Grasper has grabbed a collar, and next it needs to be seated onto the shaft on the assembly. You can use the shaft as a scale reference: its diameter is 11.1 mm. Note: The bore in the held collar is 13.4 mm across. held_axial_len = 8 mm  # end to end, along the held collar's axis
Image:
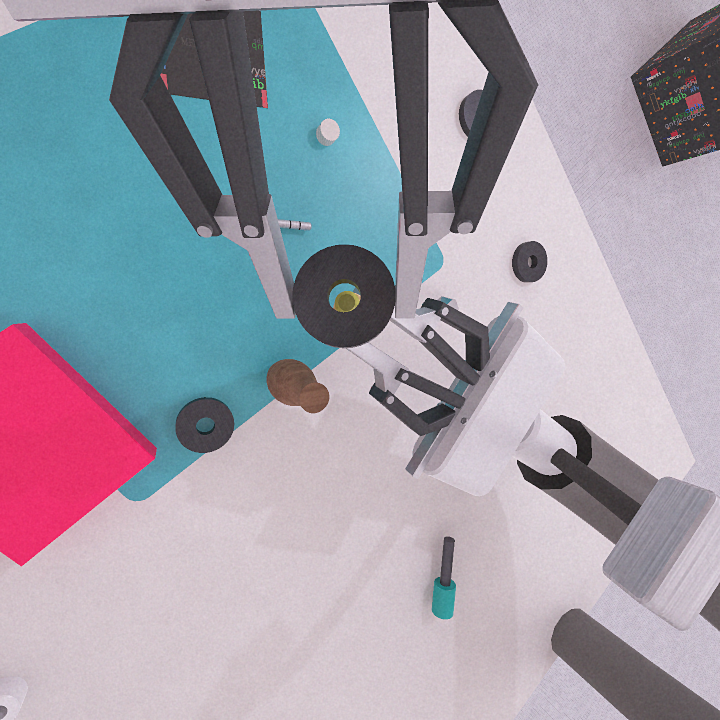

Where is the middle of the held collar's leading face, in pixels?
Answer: (345, 299)
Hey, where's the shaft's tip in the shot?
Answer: (346, 302)
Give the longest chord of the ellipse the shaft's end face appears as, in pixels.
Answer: 17
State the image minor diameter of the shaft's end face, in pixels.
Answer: 17
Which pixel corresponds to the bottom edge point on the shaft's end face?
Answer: (346, 310)
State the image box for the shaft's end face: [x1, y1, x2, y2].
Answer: [338, 294, 355, 310]
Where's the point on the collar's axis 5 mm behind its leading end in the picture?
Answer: (344, 296)
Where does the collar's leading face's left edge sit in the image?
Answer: (295, 299)
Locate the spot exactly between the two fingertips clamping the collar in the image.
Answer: (345, 308)
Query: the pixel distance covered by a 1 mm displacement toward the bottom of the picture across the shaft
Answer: 2.3
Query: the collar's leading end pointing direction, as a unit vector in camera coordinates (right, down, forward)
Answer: [0.01, 0.03, 1.00]
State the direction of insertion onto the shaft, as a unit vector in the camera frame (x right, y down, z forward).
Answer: [0.06, 0.03, 1.00]
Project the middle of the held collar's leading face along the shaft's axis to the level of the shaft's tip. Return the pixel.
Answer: (346, 302)
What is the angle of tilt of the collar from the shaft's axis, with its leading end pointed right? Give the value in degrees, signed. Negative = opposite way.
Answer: -2
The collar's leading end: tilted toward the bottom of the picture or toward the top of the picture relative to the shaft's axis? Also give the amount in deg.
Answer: 0 degrees
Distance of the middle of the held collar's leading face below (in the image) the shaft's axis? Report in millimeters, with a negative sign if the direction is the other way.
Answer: -0.1
